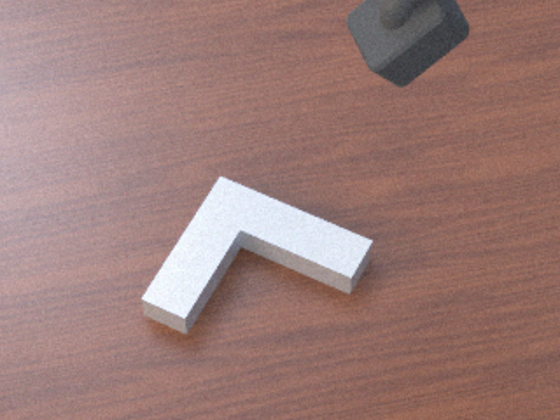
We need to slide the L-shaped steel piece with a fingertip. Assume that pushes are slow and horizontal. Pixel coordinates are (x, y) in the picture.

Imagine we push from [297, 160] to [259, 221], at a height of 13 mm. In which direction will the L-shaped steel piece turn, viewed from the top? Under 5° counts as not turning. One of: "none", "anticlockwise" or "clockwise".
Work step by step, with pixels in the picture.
In the picture, it goes mostly down.
The center of mass is at [248, 249]. Projected to the push's height, it's at [247, 245].
The push's line passes through the center of mass.
Pushing down, through the center of mass, slides it with almost no turn.
Answer: none
